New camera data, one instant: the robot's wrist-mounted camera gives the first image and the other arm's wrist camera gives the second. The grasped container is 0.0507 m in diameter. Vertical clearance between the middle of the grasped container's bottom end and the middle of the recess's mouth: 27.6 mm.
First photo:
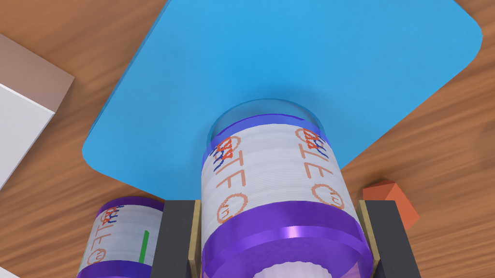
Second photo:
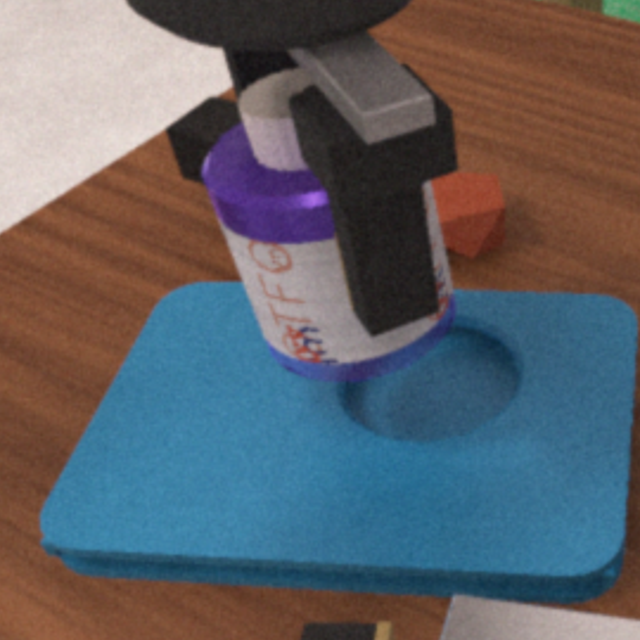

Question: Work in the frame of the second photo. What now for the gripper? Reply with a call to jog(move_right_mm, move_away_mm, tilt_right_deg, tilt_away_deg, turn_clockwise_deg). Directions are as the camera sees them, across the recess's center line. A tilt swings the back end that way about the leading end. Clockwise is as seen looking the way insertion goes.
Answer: jog(15.4, 6.4, 3, -3, 0)
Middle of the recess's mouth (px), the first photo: (266, 146)
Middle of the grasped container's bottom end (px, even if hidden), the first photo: (266, 163)
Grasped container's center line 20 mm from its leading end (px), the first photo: (273, 201)
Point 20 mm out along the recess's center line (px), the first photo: (268, 178)
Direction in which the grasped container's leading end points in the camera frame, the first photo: [-0.09, -0.64, 0.77]
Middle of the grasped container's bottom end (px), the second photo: (363, 324)
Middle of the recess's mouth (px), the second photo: (430, 373)
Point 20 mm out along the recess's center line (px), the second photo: (420, 321)
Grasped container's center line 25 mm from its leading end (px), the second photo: (340, 245)
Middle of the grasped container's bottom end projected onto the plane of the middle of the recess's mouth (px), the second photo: (381, 398)
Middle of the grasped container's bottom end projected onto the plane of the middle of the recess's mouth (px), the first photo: (263, 119)
